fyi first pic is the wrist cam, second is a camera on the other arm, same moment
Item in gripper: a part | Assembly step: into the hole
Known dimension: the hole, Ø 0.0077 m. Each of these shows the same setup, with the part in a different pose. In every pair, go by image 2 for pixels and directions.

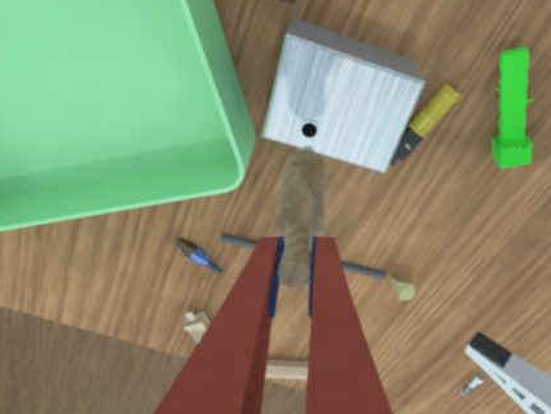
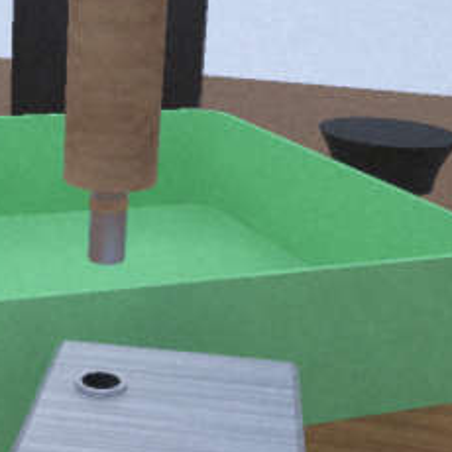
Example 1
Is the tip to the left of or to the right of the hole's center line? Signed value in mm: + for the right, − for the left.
0.0
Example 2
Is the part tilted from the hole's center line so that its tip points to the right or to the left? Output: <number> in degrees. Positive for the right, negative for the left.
0
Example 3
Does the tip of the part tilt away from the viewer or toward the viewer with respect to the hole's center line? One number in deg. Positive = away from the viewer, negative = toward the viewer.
0
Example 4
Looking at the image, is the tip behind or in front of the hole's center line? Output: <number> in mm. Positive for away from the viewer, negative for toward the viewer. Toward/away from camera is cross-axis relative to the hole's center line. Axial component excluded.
0.0
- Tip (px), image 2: [106, 258]

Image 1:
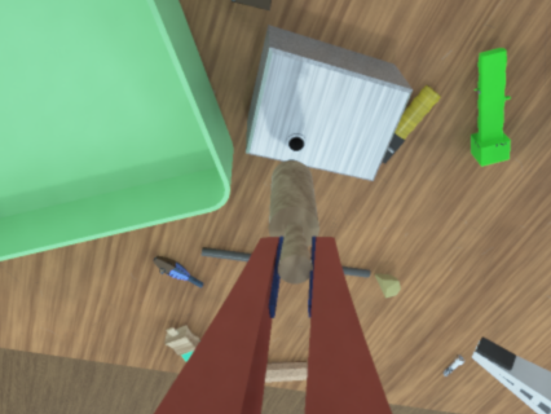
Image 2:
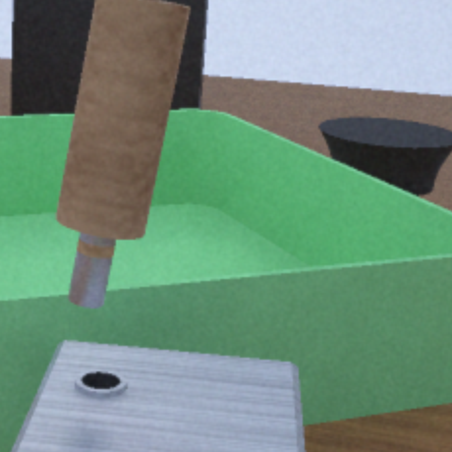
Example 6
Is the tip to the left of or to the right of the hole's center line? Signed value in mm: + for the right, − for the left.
-3.8
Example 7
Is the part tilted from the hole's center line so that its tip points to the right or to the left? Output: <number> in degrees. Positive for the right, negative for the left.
-8
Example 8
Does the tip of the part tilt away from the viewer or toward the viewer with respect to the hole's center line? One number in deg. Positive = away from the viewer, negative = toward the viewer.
-4
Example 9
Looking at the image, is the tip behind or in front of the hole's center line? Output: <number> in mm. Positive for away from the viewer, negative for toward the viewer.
2.9
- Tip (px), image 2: [85, 301]
